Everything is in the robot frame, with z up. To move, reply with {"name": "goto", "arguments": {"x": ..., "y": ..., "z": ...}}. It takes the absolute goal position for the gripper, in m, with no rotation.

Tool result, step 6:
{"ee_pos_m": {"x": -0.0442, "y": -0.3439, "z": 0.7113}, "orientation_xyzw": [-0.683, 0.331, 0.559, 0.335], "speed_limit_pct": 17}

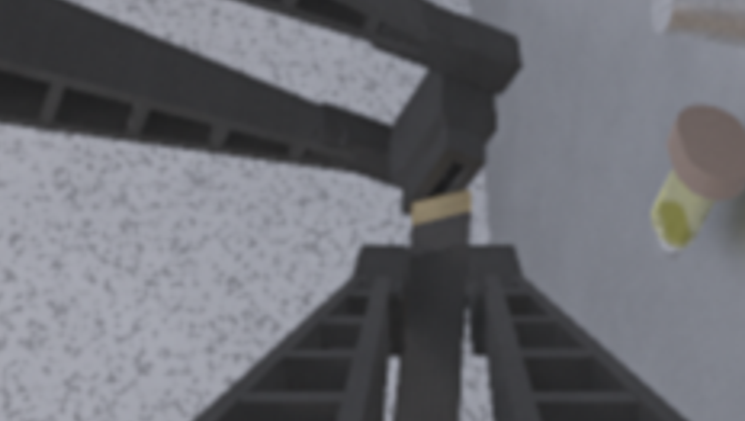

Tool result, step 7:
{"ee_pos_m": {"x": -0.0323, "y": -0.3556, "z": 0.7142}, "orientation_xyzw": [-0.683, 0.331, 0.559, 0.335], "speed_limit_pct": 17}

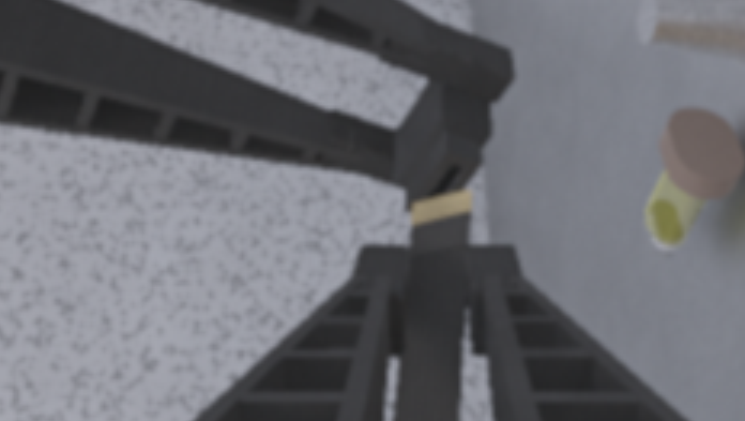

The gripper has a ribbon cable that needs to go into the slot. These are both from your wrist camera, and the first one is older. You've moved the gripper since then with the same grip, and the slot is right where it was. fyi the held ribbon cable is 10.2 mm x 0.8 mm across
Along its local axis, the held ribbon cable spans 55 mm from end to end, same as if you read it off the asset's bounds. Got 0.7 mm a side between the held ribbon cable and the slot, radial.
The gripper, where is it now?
{"x": -0.0323, "y": -0.3556, "z": 0.7142}
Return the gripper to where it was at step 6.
{"name": "goto", "arguments": {"x": -0.0442, "y": -0.3439, "z": 0.7113}}
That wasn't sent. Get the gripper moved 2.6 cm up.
{"name": "goto", "arguments": {"x": -0.0323, "y": -0.3556, "z": 0.7402}}
